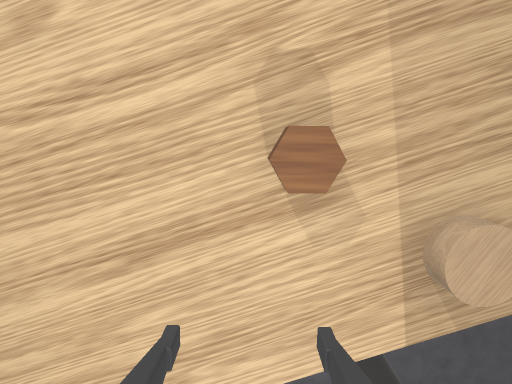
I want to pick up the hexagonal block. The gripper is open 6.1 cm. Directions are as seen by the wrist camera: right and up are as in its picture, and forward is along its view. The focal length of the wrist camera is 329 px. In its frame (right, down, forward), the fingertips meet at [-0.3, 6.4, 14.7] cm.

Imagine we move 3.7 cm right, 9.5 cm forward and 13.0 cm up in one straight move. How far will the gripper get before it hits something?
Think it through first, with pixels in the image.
Path of the gripper's tip: [248, 336] to [302, 102]
Height above the table: 15.0 cm to 3.7 cm
Nothing is in the way.
Answer: All the way

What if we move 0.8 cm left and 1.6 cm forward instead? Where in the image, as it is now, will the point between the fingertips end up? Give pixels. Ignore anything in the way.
[233, 321]

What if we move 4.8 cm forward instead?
[250, 301]
